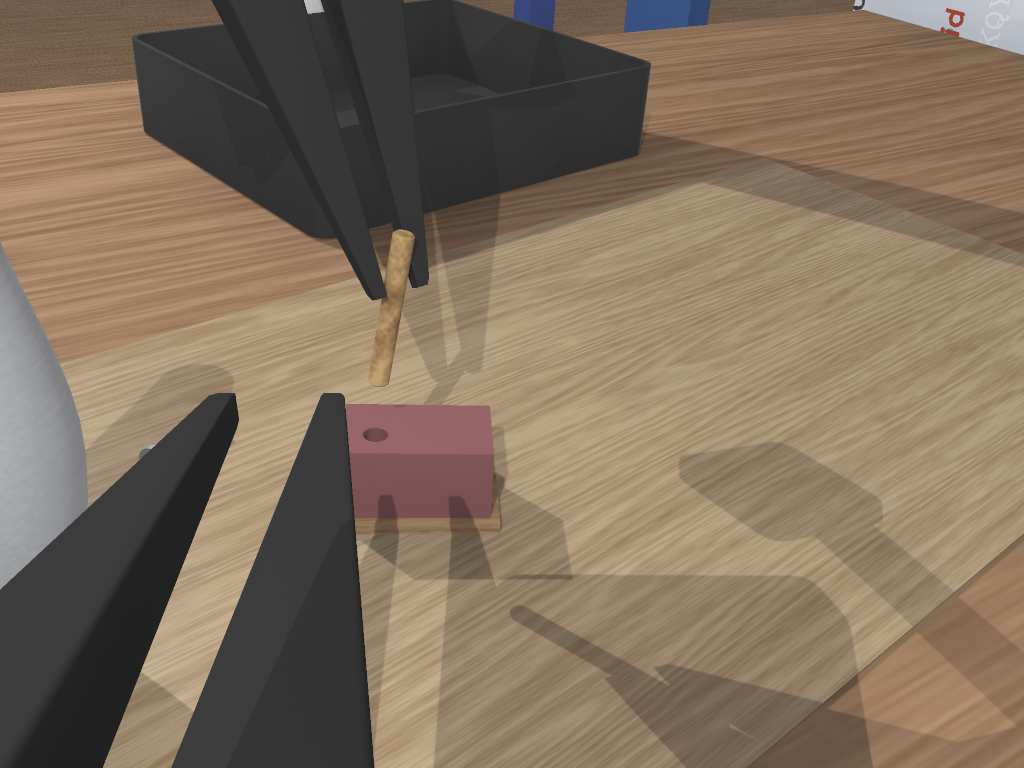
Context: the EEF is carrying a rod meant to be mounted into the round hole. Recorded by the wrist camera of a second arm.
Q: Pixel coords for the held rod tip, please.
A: (378, 382)

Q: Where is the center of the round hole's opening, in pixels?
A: (375, 434)

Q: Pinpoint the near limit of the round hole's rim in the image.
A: (376, 441)

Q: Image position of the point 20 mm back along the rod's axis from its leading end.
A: (390, 314)

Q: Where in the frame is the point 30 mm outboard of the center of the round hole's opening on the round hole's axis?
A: (374, 338)

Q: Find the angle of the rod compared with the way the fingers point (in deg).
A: 34

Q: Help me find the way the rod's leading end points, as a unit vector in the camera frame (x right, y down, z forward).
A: [-0.21, 0.85, 0.48]

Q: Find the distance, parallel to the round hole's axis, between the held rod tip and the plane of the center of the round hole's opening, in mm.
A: 19.4 mm

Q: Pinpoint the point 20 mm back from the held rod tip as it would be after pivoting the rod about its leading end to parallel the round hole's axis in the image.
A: (377, 314)

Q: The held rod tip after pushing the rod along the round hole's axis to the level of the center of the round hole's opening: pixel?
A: (378, 443)

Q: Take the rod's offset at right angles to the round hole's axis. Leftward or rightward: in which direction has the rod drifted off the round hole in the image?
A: Rightward

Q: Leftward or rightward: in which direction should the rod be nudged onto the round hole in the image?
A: Leftward

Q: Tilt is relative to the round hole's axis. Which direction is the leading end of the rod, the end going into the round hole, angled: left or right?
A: left

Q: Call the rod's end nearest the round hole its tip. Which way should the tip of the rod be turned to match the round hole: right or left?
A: Right

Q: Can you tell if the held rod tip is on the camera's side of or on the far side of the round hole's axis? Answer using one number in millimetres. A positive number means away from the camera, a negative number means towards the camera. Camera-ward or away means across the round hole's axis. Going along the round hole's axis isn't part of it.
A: -4.5

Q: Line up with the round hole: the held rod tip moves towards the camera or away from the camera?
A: away

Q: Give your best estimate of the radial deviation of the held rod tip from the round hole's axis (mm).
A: 4.6
